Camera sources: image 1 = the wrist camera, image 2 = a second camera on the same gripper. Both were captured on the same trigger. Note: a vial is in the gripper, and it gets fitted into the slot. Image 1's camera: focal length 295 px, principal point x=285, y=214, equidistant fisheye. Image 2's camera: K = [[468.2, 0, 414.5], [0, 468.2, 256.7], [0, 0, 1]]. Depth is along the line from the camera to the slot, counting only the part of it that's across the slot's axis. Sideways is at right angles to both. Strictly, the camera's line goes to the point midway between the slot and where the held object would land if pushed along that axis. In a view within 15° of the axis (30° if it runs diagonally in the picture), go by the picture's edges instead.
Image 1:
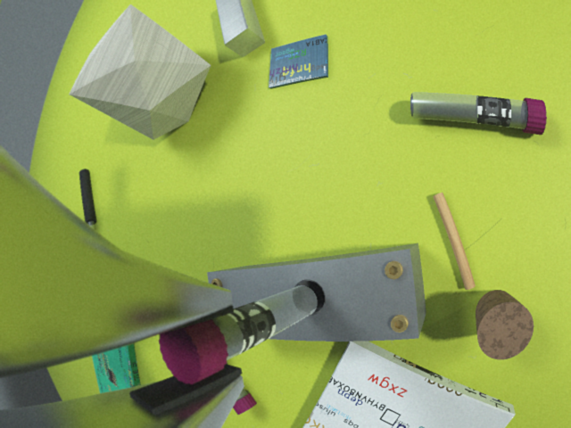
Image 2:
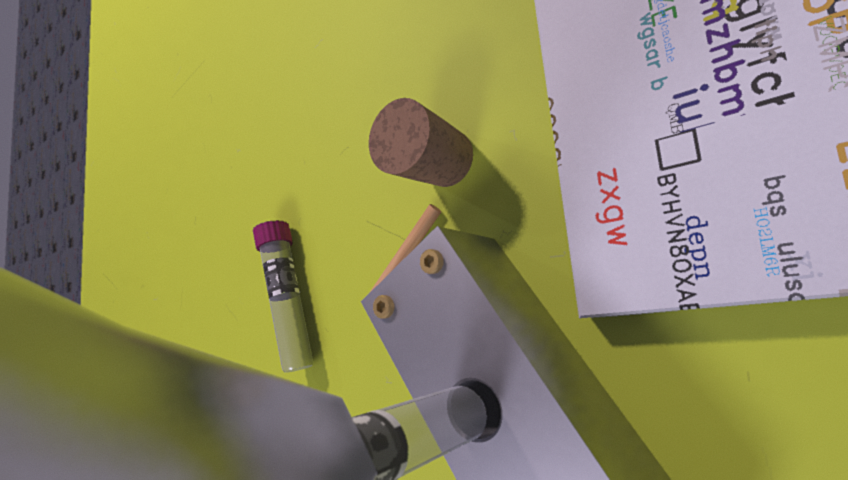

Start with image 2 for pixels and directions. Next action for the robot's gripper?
It's lined up and straight, so slide it straight in.
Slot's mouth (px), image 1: x=308, y=297
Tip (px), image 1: x=304, y=300
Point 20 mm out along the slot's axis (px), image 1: x=276, y=312
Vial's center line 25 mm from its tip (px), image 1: x=259, y=321
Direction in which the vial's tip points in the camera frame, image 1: [0.51, 0.03, 0.86]
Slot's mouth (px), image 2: x=473, y=409
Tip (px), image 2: x=464, y=412
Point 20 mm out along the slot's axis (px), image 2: x=415, y=433
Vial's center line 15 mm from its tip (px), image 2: x=420, y=430
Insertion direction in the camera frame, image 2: [0.58, 0.07, 0.81]
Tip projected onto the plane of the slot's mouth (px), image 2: x=473, y=408
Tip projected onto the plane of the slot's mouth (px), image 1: x=309, y=297
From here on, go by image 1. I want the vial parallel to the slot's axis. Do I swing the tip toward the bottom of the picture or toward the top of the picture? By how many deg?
0°
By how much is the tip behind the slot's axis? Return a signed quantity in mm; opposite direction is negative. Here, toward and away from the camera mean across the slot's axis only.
-0.1
